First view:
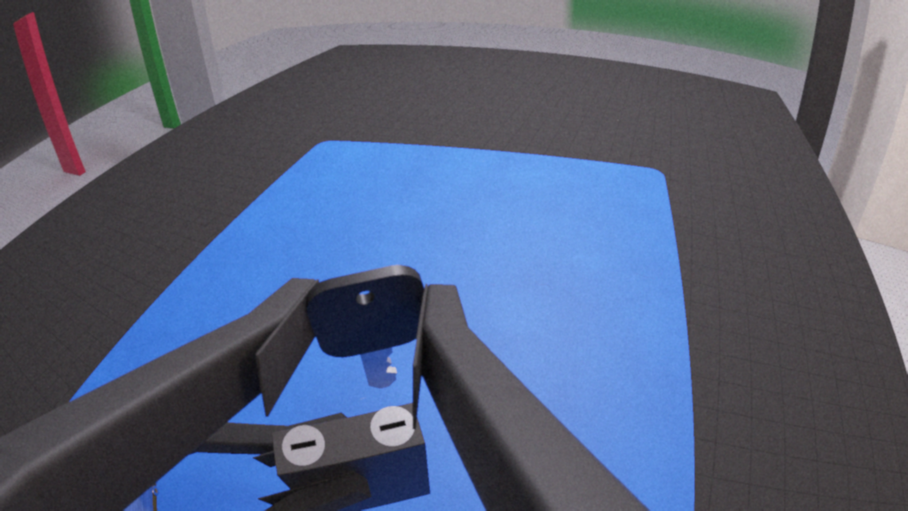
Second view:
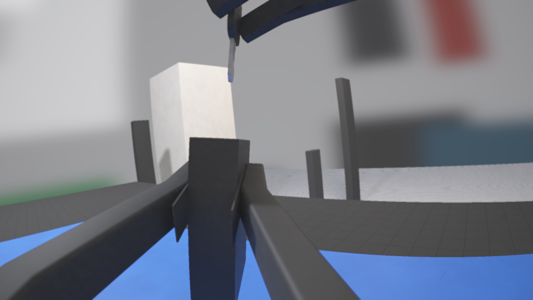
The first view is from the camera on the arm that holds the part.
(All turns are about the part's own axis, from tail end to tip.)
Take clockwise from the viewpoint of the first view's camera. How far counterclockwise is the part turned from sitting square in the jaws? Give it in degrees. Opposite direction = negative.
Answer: +18
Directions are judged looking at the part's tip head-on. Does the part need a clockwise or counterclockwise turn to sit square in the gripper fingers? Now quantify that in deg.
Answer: counterclockwise, 18 deg
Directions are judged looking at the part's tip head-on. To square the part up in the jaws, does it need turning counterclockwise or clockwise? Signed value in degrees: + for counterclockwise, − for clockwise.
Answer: +18
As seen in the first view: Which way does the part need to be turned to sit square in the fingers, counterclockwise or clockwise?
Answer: clockwise
